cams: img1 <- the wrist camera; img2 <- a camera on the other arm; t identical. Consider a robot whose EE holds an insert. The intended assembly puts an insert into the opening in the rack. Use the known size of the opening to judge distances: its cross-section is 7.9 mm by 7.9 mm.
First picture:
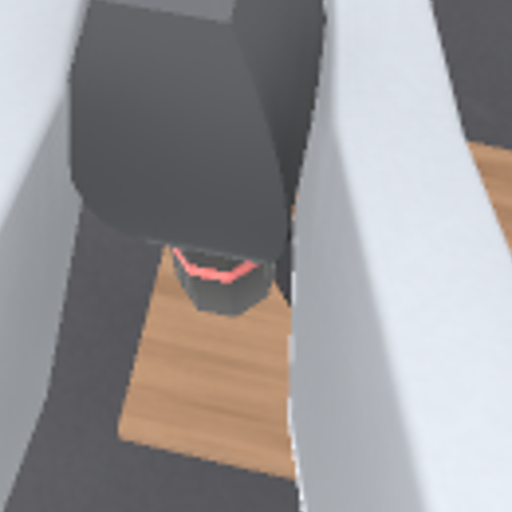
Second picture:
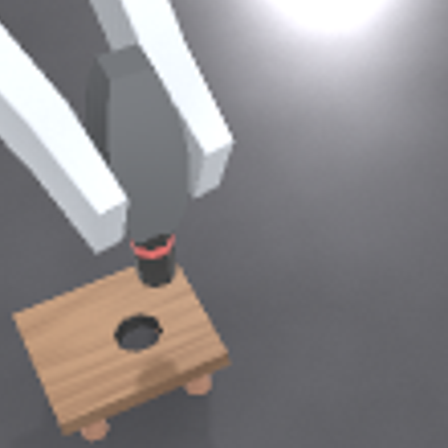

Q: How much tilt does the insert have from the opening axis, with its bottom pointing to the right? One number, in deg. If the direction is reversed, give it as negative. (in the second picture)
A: -4
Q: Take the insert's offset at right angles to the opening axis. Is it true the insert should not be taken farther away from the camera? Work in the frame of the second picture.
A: Yes
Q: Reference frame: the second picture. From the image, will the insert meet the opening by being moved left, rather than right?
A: Yes
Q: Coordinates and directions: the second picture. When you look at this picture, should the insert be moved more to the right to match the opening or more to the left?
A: left
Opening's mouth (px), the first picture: (327, 263)
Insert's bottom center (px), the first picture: (227, 270)
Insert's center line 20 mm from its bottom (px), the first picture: (210, 164)
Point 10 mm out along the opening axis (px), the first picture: (334, 221)
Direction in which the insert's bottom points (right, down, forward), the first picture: [0.03, 0.56, 0.83]
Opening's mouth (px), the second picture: (138, 332)
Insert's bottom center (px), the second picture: (156, 273)
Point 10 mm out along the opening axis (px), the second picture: (127, 296)
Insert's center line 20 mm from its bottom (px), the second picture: (144, 194)
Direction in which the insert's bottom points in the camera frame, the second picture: [0.01, 0.66, 0.75]
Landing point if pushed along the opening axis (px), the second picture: (164, 301)
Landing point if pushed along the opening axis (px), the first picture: (226, 300)
